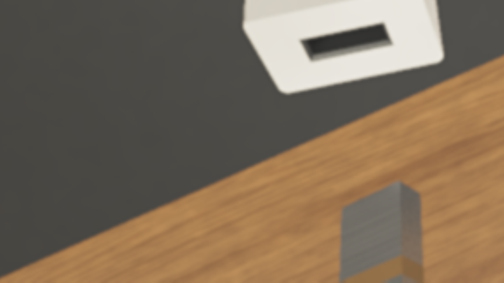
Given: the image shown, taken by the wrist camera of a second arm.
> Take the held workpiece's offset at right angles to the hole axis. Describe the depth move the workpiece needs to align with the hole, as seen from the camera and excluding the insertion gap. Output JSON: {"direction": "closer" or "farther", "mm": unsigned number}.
{"direction": "closer", "mm": 10.9}

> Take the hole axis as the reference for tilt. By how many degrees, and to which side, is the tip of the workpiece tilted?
4° to the right

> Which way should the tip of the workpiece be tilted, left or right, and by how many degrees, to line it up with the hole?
Left, 4 degrees

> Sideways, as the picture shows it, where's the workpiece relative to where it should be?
Too far right

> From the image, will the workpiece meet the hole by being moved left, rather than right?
Yes

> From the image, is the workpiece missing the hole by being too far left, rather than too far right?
No

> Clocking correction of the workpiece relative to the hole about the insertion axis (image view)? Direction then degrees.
CW 28 deg

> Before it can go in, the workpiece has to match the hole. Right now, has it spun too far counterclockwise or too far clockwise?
counterclockwise
